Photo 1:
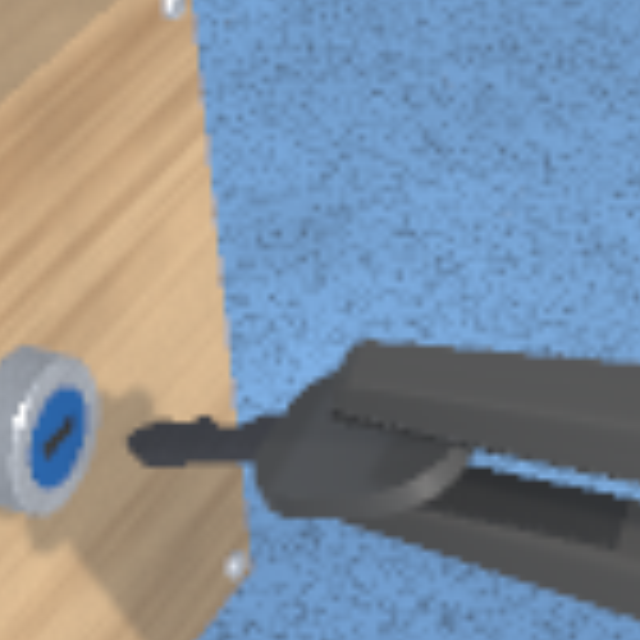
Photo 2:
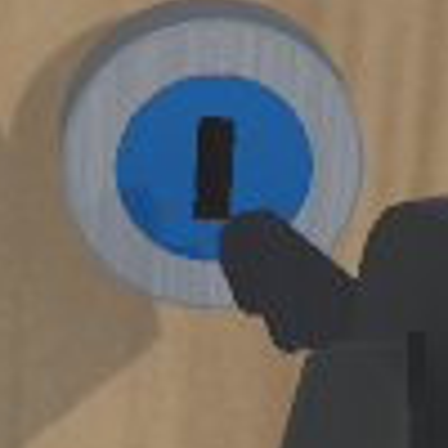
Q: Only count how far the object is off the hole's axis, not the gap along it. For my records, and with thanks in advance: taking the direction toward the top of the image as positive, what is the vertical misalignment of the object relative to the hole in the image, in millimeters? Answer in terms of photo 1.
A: +2 mm
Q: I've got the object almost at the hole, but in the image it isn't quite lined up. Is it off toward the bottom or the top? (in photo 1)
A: top
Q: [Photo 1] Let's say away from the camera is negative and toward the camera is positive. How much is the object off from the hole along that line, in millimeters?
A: -1 mm
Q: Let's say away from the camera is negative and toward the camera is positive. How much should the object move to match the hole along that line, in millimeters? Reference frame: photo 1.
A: +1 mm
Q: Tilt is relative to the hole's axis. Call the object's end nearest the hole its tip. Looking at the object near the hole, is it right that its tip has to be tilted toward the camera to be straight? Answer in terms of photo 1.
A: Yes
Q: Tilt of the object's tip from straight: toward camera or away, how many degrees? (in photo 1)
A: Away, 12°
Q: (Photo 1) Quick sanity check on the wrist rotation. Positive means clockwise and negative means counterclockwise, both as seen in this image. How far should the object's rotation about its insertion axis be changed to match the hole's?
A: 4°
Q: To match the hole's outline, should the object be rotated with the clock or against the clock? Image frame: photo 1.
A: with
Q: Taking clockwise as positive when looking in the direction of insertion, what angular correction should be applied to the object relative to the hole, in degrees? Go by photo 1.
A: 4°
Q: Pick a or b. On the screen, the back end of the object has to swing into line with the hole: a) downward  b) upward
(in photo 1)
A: a
